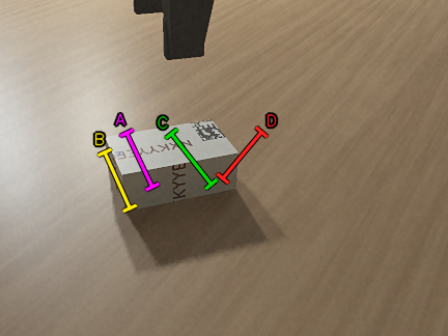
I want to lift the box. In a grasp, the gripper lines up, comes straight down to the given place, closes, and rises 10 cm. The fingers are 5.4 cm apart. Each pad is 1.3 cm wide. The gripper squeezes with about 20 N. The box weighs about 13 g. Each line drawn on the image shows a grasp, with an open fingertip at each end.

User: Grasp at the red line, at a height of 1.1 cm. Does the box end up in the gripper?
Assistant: No
